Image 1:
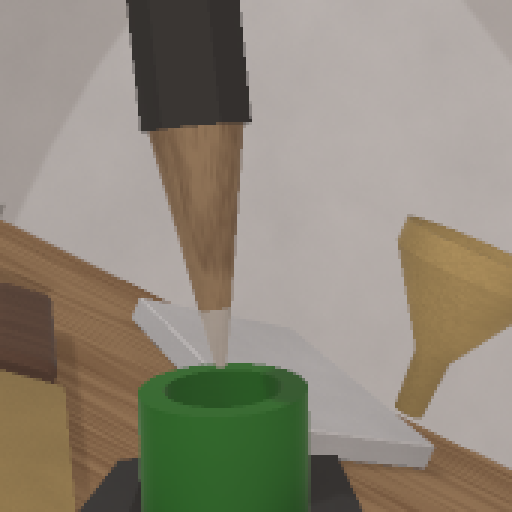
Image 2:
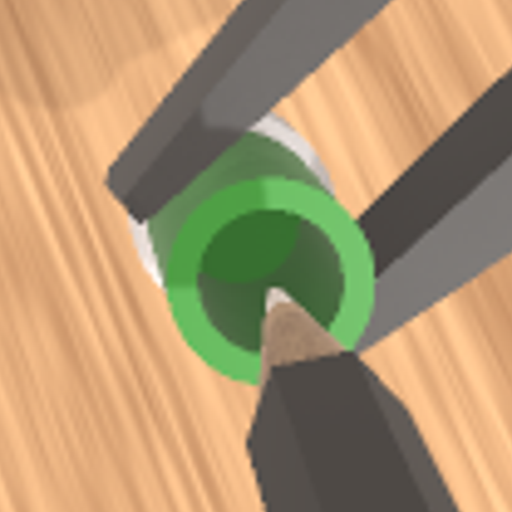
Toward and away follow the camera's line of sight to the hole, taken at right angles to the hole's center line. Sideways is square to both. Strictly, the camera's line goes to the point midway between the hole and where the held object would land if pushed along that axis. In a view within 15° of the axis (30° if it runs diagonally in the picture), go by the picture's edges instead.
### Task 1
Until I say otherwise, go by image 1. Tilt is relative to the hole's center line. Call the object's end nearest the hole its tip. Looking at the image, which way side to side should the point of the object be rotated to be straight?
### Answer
Left
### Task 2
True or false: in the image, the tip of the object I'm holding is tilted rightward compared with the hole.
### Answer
True
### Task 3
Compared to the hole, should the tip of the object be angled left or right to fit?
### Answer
Left.
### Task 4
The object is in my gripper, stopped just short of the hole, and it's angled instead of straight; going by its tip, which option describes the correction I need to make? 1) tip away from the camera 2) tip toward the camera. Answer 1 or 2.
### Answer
1
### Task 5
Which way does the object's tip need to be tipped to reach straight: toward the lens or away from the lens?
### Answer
Away from the lens, by 4°.
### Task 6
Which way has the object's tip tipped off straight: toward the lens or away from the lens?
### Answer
Toward the lens, by 4°.
